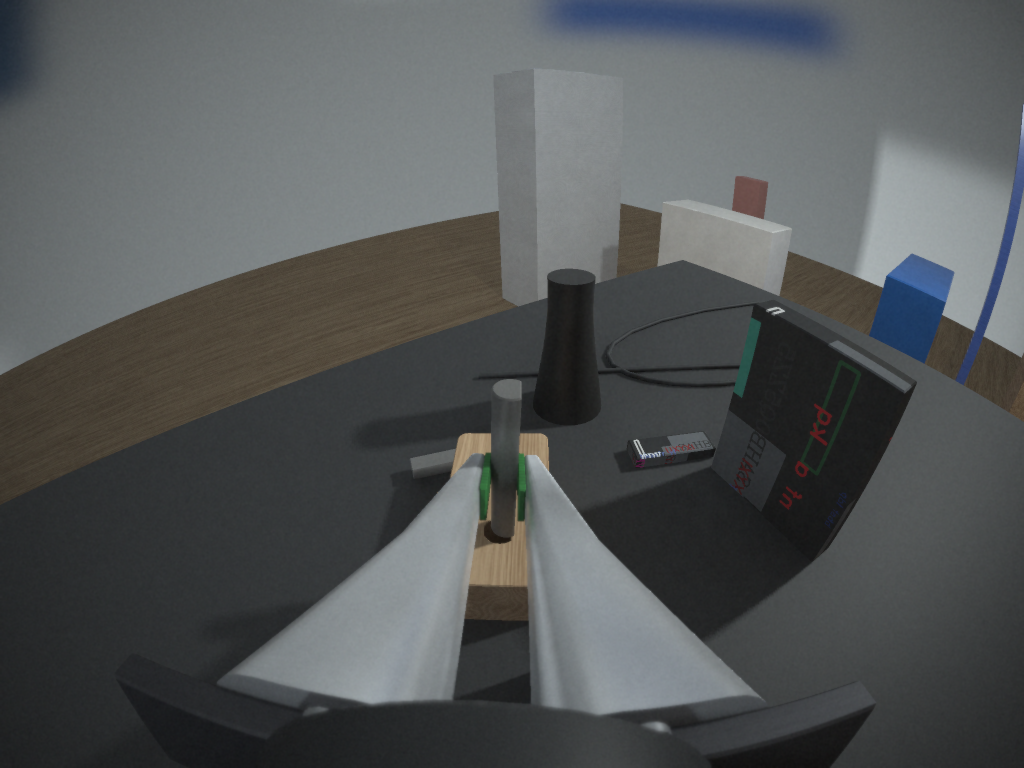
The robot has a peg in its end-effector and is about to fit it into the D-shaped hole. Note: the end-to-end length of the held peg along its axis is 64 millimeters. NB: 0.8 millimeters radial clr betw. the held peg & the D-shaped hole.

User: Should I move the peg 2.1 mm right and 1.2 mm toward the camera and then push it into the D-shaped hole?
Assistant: Not yet. That move goes the wrong way. Swing the peg's upper end 4° left, pivoting on its bottom. Move the peg 2.1 mm left and 1.2 mm toward the camera. Then slide it straight in.
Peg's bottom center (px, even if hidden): [505, 526]
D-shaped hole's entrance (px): [500, 530]
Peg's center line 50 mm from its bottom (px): [509, 425]

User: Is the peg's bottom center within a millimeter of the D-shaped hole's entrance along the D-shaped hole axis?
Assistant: Yes
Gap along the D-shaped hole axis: 0.4 mm
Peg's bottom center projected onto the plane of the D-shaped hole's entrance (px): [505, 527]
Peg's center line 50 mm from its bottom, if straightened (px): [499, 424]
